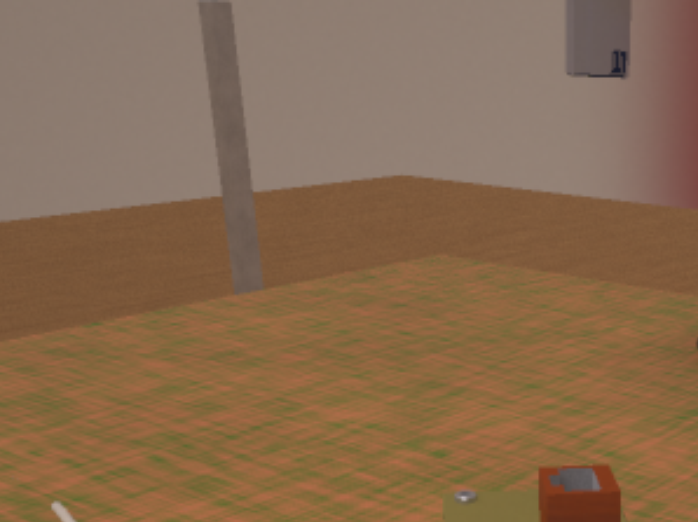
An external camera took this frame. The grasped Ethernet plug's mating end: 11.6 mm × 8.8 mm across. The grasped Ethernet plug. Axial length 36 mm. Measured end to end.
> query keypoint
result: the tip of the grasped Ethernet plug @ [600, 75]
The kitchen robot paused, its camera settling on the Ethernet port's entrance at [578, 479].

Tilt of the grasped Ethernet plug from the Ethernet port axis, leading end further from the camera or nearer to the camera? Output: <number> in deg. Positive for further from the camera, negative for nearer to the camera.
0
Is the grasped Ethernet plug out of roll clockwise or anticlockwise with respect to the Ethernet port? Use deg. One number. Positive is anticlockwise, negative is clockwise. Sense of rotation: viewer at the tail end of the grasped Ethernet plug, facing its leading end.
8
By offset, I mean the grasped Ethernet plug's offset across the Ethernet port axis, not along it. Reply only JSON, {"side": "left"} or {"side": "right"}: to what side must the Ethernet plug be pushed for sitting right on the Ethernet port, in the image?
{"side": "left"}
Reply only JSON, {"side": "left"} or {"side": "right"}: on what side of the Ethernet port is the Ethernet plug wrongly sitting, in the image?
{"side": "right"}
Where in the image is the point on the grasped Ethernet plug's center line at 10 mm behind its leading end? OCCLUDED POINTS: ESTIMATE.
[601, 11]
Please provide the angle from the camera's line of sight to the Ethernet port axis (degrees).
69
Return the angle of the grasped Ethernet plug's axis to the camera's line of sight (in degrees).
88
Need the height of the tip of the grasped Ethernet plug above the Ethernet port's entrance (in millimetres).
74
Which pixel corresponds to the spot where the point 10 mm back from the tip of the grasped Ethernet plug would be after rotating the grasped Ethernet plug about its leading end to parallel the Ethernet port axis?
[601, 11]
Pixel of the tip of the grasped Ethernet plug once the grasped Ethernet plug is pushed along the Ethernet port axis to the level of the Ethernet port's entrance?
[594, 477]
